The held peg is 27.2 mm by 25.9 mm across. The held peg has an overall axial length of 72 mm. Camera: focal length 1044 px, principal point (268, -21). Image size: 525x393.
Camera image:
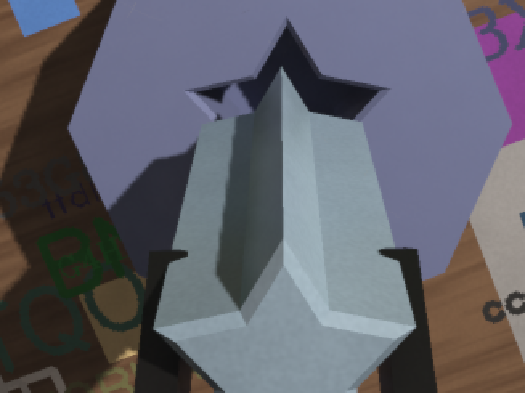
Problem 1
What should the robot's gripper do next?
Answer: It's lined up and straight, so guide it straight in.
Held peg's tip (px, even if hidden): (282, 145)
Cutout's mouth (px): (287, 122)
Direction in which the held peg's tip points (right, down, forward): [0.01, -0.17, 0.99]
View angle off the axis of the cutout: 17°
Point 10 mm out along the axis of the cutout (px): (288, 139)
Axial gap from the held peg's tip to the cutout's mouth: 13.2 mm
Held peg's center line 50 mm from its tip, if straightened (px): (283, 275)
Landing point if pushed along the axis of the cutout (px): (281, 122)
